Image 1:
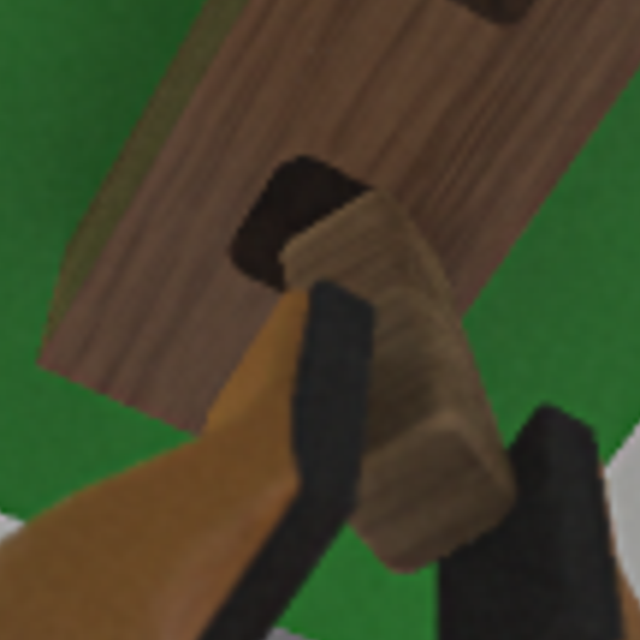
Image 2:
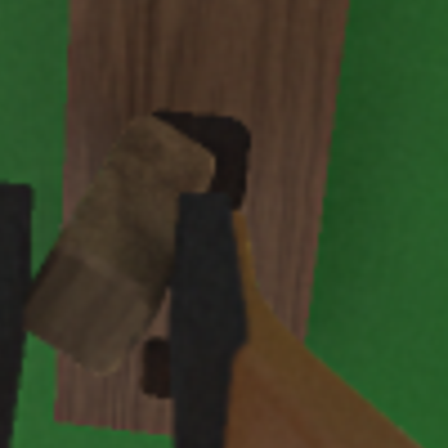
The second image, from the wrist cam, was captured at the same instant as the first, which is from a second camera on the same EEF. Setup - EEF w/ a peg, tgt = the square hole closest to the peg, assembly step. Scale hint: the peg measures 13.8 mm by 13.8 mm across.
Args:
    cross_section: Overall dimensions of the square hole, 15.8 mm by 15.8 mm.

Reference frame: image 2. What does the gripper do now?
Swing the peg's rear end 6° to the right and 2° toward the viewer, pivoting on its tip. Turn it 27° anticlockwise, as seen from its rear end. Move the peg 4.9 mm to the right and 1.1 mm toward the viewer. Then guide it straight in.

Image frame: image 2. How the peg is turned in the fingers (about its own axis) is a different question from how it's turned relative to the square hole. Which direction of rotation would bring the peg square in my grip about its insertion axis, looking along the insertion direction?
Counterclockwise
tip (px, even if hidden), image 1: (361, 258)
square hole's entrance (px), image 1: (318, 237)
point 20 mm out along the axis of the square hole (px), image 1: (321, 337)
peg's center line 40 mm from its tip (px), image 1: (425, 496)
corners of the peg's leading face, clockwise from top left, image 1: (284, 248), (379, 188), (437, 268), (344, 325)
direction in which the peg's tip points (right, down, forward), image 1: [-0.18, -0.51, 0.84]
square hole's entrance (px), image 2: (193, 164)
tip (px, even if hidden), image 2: (157, 166)
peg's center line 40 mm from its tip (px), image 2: (85, 311)
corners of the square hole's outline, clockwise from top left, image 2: (141, 108), (253, 118), (242, 218), (135, 207)
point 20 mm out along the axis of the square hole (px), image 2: (181, 226)
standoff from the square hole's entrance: 1.0 mm
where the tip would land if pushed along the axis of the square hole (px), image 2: (158, 164)
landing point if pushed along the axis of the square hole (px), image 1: (361, 254)

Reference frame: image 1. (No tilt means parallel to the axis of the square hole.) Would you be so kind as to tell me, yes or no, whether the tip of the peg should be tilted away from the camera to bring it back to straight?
Yes

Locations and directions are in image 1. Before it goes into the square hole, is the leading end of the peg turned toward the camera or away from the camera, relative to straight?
toward
